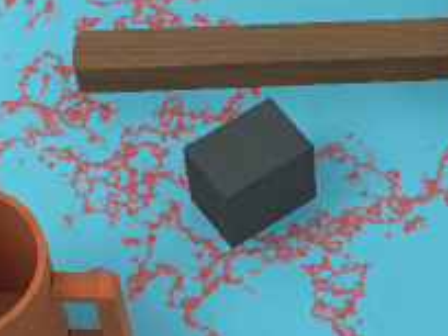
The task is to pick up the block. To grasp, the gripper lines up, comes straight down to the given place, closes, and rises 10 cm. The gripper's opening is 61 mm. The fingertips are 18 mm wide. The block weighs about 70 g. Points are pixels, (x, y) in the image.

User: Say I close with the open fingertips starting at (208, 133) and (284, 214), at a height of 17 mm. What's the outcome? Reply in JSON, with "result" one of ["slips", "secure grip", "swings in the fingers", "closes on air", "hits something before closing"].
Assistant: {"result": "secure grip"}
